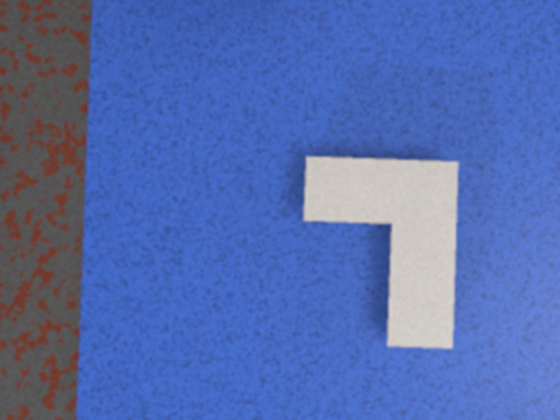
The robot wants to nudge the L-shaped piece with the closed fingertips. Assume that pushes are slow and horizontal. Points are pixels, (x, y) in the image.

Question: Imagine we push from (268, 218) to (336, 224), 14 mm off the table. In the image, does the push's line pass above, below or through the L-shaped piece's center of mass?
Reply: Through it

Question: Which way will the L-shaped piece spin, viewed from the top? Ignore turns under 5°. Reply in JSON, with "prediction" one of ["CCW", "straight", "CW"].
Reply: {"prediction": "straight"}
